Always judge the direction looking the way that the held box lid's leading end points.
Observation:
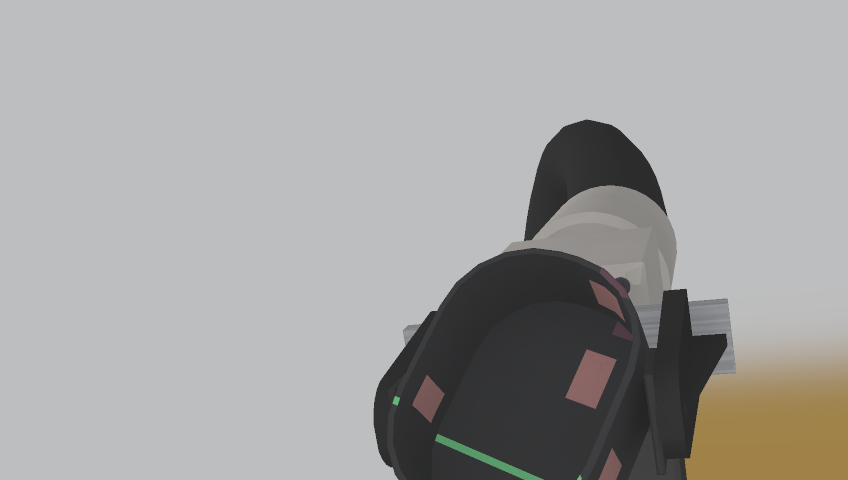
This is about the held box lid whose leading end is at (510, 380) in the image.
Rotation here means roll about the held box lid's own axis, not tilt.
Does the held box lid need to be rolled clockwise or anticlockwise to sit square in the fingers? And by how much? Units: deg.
24° clockwise
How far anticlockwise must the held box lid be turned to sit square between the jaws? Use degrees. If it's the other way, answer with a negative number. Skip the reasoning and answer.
-24
